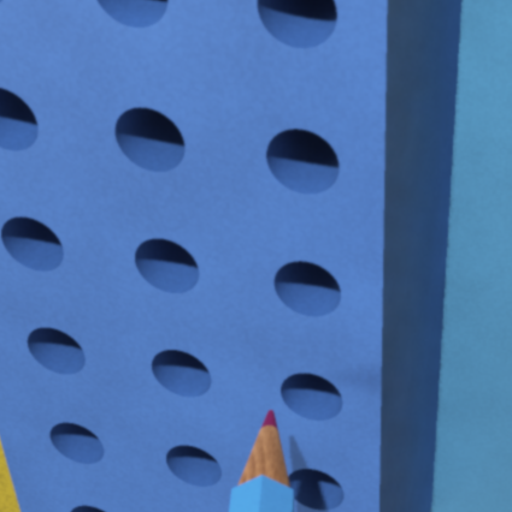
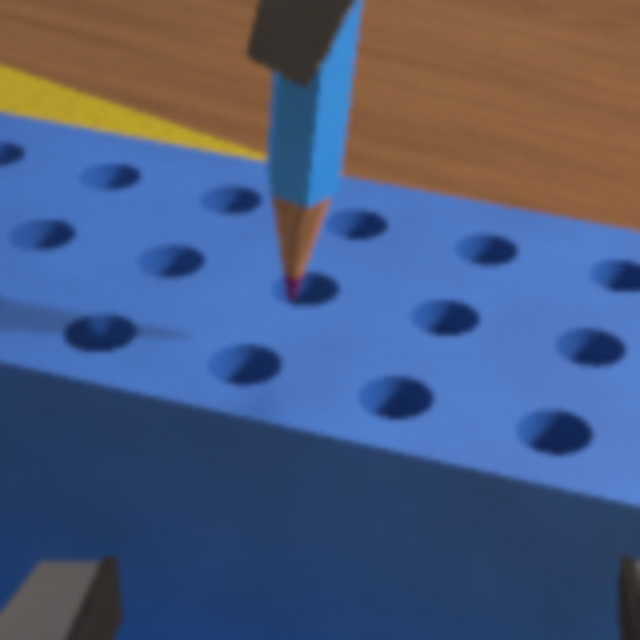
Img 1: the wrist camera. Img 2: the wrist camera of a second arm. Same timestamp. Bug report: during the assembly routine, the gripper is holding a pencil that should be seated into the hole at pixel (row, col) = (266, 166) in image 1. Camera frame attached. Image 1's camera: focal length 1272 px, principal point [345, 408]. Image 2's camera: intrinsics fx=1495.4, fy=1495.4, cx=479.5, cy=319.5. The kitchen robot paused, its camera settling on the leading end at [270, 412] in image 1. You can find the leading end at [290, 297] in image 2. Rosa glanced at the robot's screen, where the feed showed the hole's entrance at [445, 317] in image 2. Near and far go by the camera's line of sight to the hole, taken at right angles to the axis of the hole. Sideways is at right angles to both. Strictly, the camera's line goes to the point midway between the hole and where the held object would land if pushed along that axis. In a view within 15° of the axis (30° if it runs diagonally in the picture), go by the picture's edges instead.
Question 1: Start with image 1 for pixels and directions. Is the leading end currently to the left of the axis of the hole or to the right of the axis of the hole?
right
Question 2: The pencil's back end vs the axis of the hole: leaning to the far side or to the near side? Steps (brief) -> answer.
Leading end at [270, 412]
20 mm back along its center line: [264, 488]
If it were straight, that would be at [230, 503]
The difference has a component of 23.0 px to the near side
At about 4.26 px/mm, that's 23.0 / 4.26 = 5.4 mm
Its back end leans asin(5.4 / 20) = 16° that way, so its leading end points to the far side
Answer: near side
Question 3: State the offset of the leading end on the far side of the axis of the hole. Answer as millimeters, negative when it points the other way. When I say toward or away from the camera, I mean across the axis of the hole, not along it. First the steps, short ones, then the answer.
Image 1: leading end at [270, 412], hole at [166, 266]
Image 2: leading end at [290, 297], hole at [445, 317]
Let g be the gap along the axis, d the offset away from image 1's camera, and s the offset to the right in image 1
s ≈ 25.2 mm
In image 1 it looks 11.5 mm out along the axis: 0.7 g + 0.71 d - 0.06 s = 11.5
In image 2 it looks -22.1 mm across the axis (right is positive): -0.77 d - 0.64 s = -22.1
Solving: g = 10.7 mm, d = 7.8 mm
Answer: 7.8
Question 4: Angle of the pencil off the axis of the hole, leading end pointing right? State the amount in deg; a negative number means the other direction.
-9
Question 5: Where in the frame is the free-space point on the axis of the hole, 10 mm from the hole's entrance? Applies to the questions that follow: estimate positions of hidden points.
[143, 305]
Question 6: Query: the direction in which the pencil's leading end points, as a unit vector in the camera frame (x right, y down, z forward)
[0.00, -0.56, 0.83]
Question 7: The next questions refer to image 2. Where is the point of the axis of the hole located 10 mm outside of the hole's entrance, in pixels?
[448, 261]
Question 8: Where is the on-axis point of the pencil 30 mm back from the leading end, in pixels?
[305, 142]
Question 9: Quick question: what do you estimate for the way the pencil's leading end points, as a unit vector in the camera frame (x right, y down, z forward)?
[-0.16, 0.64, 0.75]
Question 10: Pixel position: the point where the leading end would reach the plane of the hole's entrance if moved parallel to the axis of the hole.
[291, 360]
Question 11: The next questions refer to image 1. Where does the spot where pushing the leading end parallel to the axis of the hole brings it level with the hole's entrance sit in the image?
[290, 368]
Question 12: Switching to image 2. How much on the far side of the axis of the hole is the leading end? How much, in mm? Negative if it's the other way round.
-13.0
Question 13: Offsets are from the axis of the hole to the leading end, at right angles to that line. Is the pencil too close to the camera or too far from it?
Too close
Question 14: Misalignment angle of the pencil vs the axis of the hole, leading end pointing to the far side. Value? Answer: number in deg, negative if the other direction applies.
18
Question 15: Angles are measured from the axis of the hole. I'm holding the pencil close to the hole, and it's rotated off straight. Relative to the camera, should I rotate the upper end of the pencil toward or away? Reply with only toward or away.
away
